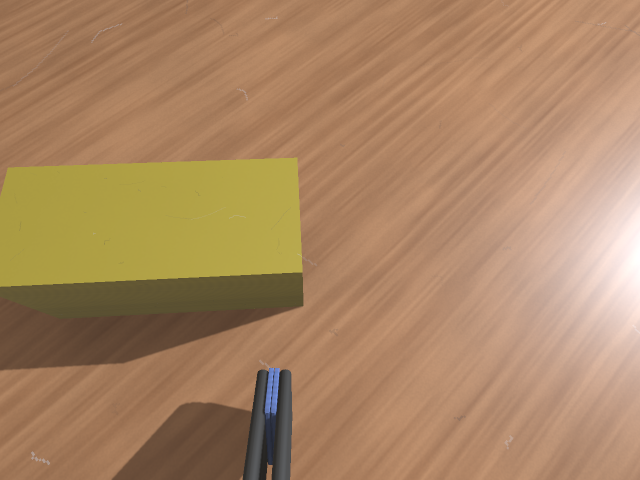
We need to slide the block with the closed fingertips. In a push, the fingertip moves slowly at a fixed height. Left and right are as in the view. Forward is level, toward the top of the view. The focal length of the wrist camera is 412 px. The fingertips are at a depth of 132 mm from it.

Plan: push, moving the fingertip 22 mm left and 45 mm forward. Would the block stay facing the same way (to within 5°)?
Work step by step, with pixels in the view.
The push goes from [275, 393] to [218, 261].
In the view, it goes mostly up.
The center of mass is at [170, 243]. Projected to the push's height, it's at [179, 254].
The push's line passes right of the center of mass.
Pushing up, right of the center of mass, turns it counterclockwise.
Answer: No

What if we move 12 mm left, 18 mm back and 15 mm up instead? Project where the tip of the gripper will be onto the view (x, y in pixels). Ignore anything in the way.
[225, 462]

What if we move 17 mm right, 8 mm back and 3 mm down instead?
[327, 422]

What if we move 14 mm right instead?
[318, 394]
